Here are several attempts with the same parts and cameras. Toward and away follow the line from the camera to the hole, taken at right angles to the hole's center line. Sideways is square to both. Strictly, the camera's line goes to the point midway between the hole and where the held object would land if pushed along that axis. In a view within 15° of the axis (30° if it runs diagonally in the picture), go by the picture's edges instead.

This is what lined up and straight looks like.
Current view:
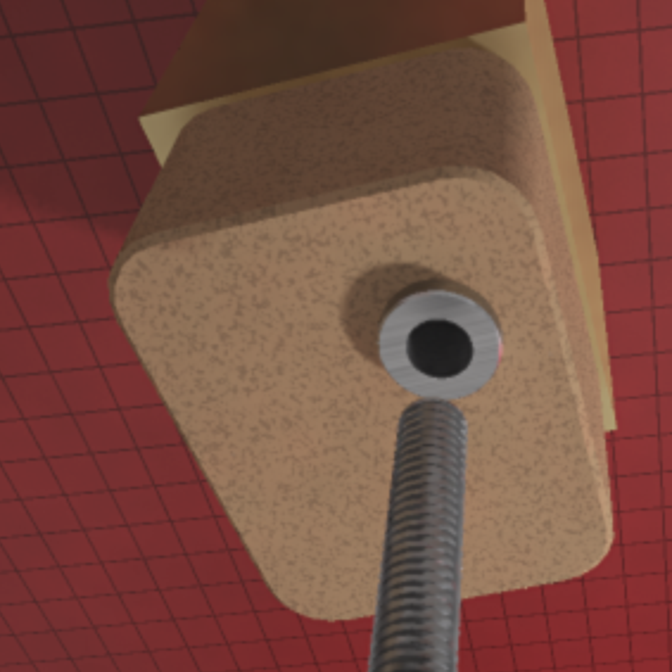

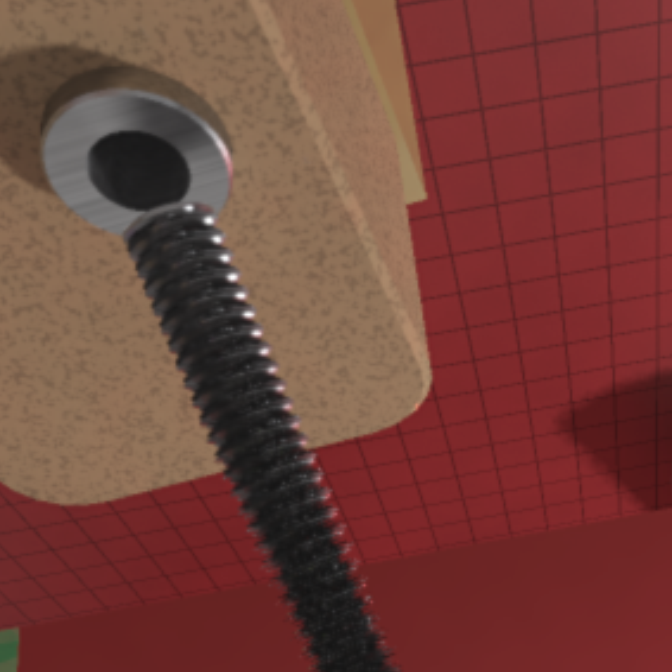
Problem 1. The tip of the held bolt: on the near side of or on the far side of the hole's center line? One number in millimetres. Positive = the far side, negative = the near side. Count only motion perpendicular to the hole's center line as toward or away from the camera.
-1.5
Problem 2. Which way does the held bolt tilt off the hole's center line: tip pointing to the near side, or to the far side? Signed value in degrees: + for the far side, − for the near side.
-27
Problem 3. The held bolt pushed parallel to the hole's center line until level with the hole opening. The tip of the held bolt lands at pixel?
[166, 164]
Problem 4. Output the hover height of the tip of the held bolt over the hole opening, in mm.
8.4 mm

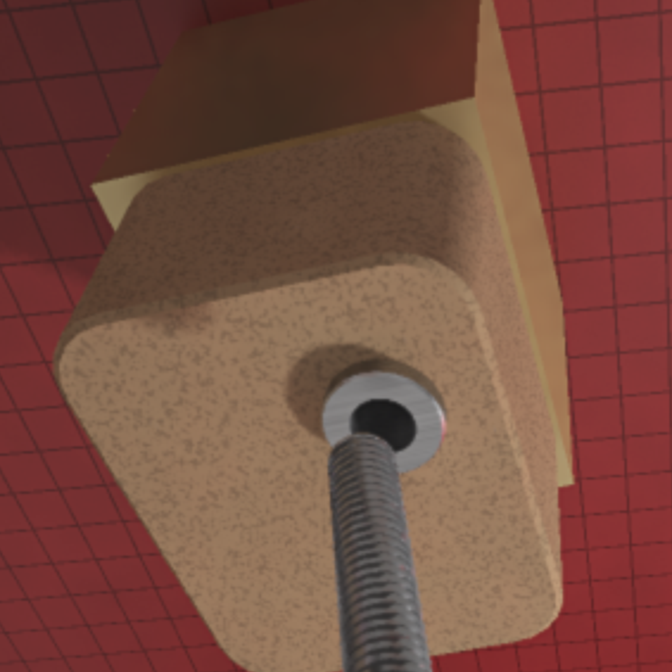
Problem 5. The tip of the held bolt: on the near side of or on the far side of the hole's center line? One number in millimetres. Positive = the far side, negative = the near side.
-3.4
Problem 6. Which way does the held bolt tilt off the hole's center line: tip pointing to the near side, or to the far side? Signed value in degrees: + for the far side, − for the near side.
8
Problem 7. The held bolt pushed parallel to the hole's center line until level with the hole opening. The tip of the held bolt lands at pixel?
[370, 405]
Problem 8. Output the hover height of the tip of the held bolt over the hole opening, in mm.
14.0 mm

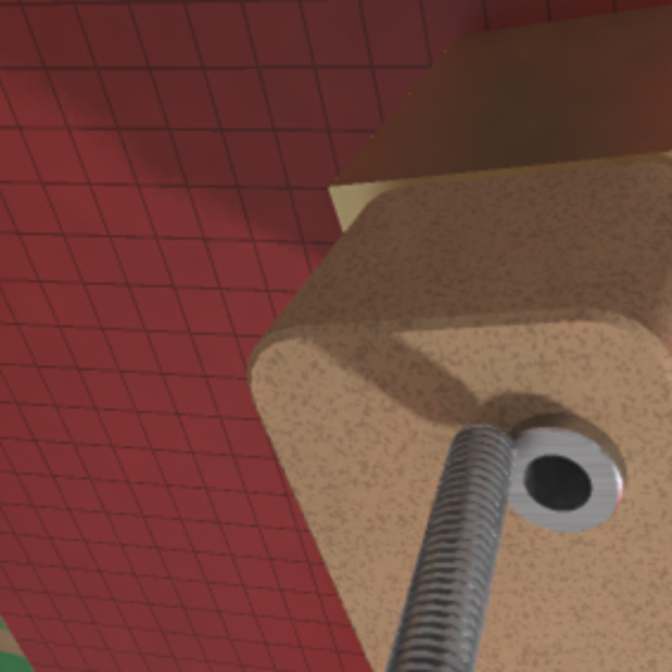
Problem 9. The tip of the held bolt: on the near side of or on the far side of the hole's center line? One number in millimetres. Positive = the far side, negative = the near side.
-0.9
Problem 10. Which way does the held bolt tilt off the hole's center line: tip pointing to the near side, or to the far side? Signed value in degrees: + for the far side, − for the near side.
7
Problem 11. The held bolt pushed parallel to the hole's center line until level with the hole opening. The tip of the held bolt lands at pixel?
[485, 447]
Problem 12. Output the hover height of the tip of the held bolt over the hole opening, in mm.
1.1 mm

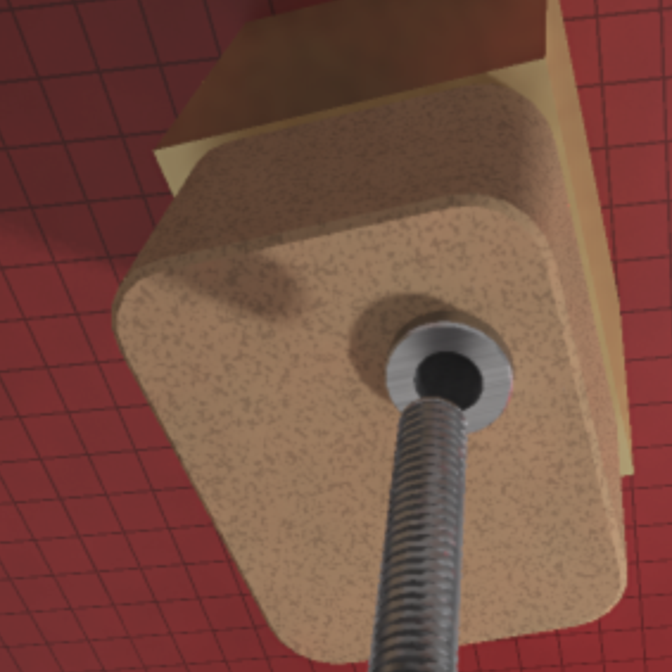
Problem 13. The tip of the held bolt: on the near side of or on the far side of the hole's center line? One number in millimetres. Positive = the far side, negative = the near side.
0.4
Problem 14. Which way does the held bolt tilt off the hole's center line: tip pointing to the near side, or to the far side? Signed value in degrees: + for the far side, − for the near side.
-3
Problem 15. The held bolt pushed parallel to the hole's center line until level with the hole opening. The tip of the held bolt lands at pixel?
[439, 383]
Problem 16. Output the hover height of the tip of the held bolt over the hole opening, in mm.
11.4 mm

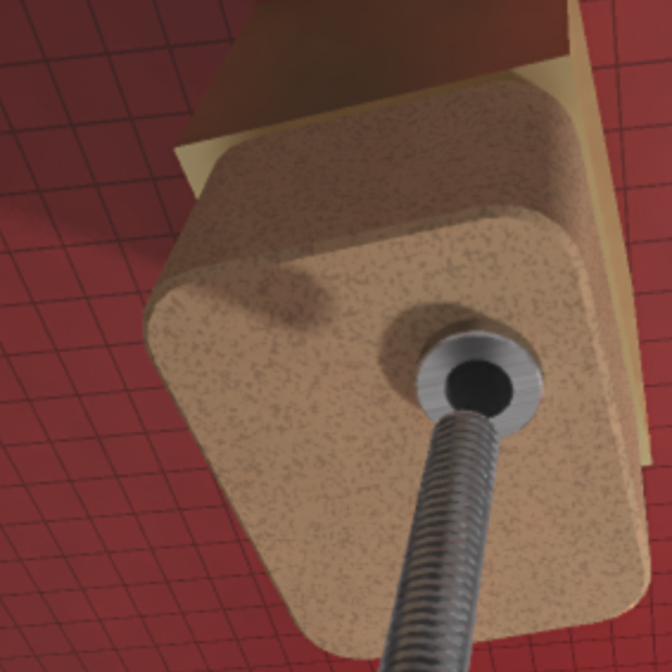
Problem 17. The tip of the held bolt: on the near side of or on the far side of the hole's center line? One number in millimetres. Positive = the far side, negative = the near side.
0.7
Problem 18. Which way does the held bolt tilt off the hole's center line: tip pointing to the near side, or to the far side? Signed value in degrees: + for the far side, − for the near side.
1
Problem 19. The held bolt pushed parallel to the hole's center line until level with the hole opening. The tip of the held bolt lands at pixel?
[469, 393]
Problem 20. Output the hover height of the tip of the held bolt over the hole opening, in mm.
11.3 mm

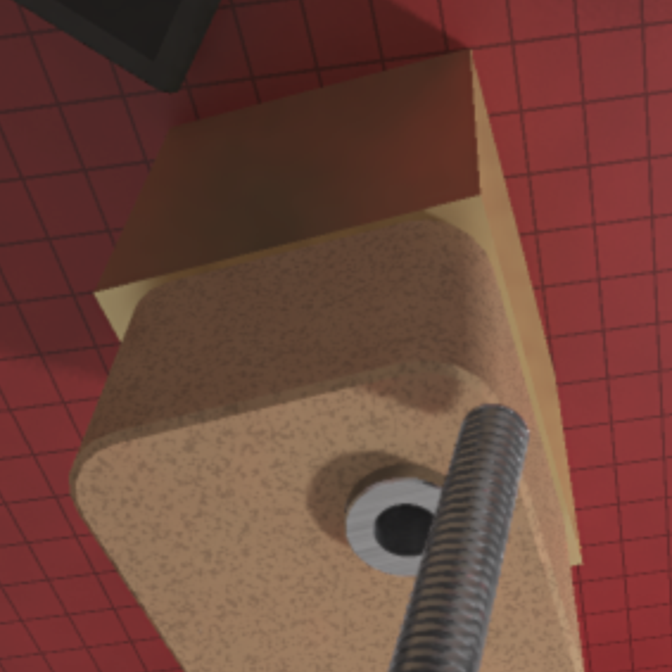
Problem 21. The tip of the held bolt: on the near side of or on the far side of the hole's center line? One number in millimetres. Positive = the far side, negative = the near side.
-18.8
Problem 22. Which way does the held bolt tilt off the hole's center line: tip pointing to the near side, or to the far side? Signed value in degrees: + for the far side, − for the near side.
-2
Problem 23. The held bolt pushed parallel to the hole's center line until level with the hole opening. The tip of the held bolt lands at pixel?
[495, 425]
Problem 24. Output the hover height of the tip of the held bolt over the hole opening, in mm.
1.5 mm
